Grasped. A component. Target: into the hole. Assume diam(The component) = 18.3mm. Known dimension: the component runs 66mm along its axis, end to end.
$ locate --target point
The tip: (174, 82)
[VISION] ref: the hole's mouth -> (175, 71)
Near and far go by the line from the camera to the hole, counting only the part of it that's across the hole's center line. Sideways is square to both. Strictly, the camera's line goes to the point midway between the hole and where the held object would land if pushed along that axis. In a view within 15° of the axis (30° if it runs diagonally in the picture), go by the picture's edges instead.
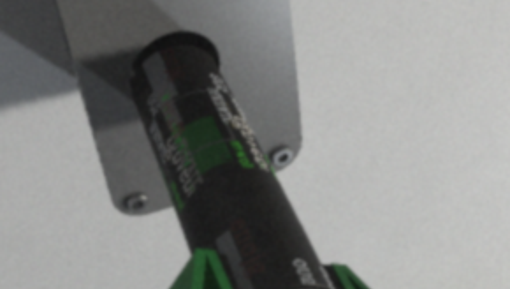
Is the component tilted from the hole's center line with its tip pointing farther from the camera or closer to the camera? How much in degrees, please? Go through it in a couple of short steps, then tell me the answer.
If it were straight, the component would be seen about 38° from end-on
It's seen about 38° from end-on
Its back end leans 38 - 38 = 0°
Answer: 0°
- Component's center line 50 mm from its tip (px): (253, 257)
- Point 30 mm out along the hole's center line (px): (219, 165)
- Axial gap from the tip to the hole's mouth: 1.7 mm
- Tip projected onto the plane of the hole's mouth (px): (172, 77)
